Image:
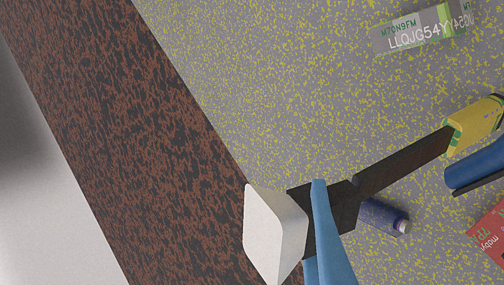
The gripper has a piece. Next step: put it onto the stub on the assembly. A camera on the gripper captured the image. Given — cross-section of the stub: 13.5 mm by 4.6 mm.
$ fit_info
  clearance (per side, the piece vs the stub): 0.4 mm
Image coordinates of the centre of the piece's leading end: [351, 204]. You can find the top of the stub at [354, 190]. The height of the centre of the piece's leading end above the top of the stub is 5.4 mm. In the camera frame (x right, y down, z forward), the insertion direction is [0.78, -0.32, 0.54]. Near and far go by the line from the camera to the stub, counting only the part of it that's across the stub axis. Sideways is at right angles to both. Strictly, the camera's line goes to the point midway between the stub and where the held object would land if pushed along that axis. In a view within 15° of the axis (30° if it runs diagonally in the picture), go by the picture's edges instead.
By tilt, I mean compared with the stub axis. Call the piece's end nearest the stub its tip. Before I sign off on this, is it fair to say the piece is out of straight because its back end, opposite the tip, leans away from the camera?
Yes
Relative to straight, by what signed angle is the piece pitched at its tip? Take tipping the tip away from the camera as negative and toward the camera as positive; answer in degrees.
+6°
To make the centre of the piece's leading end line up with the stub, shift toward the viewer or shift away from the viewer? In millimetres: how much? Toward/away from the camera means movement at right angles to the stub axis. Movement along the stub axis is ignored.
0.6 mm away
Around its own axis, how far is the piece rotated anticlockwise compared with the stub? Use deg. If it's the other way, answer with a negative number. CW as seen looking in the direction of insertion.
3
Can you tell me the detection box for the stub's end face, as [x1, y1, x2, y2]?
[346, 174, 362, 206]
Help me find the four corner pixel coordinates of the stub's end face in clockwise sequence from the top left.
[353, 174], [362, 180], [355, 206], [346, 199]
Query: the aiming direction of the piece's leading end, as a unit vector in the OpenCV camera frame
[0.88, -0.24, 0.42]
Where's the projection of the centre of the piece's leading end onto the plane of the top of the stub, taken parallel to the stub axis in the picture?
[360, 199]
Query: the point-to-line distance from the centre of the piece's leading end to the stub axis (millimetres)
4.0
